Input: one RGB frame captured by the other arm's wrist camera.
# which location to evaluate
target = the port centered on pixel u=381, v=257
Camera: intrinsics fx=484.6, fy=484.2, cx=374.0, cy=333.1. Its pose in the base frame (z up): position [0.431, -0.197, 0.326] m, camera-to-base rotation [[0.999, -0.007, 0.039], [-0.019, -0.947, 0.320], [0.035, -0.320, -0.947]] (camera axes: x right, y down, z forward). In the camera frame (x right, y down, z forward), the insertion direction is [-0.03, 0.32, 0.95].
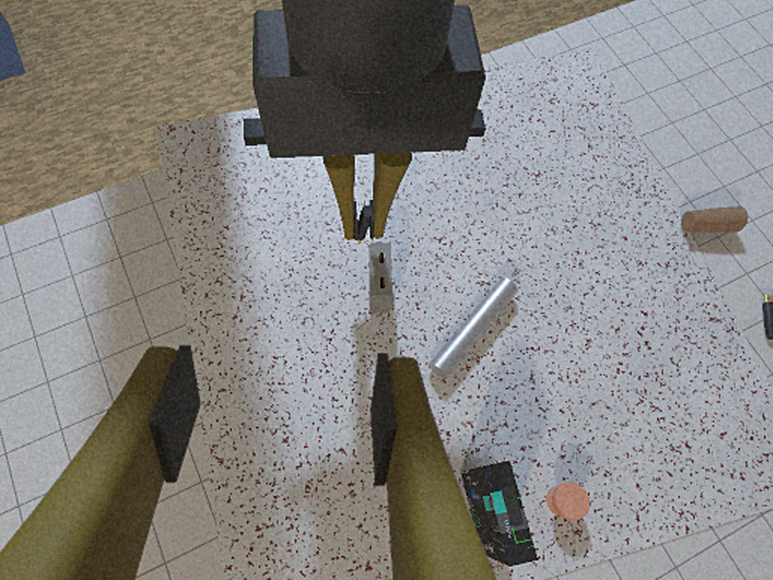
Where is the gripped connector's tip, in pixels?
(358, 239)
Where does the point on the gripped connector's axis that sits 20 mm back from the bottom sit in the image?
(363, 224)
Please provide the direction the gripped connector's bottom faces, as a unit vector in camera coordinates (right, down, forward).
[-0.18, 0.31, 0.93]
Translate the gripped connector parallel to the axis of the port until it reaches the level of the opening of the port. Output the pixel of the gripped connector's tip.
(358, 244)
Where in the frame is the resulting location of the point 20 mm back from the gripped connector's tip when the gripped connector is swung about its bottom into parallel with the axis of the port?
(358, 223)
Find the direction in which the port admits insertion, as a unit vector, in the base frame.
[0.00, 0.00, -1.00]
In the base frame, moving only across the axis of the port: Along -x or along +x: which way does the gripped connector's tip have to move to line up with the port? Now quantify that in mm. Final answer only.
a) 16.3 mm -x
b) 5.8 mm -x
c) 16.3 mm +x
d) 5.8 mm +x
c
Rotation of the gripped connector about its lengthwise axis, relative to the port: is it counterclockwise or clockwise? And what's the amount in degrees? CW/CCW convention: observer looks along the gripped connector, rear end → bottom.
Can't tell exactly from this view: probably between 25° clockwise and 9° counterclockwise. I'd look again from closer, or from another side.
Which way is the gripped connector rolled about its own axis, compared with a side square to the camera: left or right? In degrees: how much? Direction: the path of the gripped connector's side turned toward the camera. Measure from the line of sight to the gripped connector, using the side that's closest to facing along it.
Hard to tell from this view: somewhere between 10° left and 24° right. A closer look or another angle would help.
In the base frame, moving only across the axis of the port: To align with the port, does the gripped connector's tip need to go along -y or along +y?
-y
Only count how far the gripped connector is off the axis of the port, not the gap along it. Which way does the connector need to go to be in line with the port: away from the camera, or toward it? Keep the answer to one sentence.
It needs to go toward the camera.
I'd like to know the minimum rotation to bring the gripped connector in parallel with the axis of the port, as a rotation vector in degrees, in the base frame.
[0, -8, 0]
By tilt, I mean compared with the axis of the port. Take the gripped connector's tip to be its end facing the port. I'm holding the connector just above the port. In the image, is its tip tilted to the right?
No
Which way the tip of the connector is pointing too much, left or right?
It points too much to the left.
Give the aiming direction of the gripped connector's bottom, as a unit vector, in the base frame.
[-0.15, 0.01, -0.99]
